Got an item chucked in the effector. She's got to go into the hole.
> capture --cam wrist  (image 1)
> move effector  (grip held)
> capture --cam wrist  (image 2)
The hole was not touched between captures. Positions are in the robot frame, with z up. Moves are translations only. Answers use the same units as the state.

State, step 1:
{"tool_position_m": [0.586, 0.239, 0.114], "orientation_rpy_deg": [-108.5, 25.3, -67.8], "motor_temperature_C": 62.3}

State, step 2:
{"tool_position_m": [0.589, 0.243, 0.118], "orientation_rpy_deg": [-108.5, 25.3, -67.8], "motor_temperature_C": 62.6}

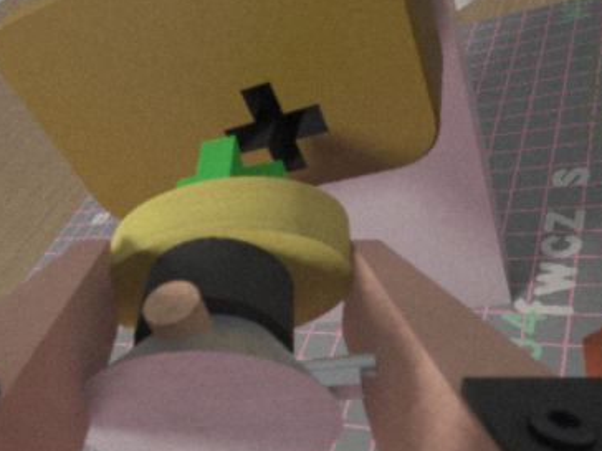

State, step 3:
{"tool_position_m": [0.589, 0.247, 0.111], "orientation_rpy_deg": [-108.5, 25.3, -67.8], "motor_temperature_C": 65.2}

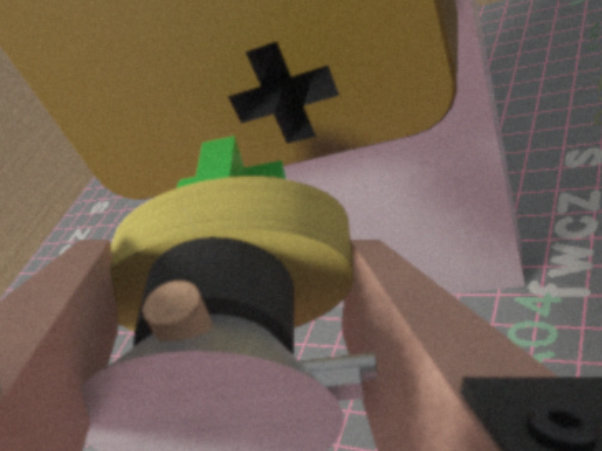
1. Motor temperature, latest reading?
65.2 C
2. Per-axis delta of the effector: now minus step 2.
[0.000, 0.004, -0.007]
